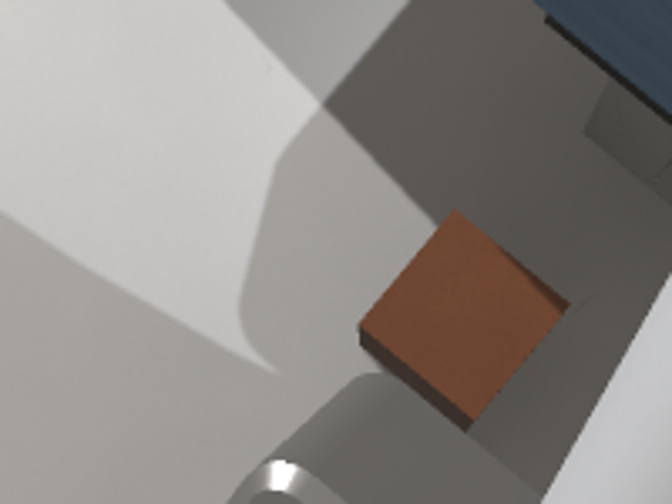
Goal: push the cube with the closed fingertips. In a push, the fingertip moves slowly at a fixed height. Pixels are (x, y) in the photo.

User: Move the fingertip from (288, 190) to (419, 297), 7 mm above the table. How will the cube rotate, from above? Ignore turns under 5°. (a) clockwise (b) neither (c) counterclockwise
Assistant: b
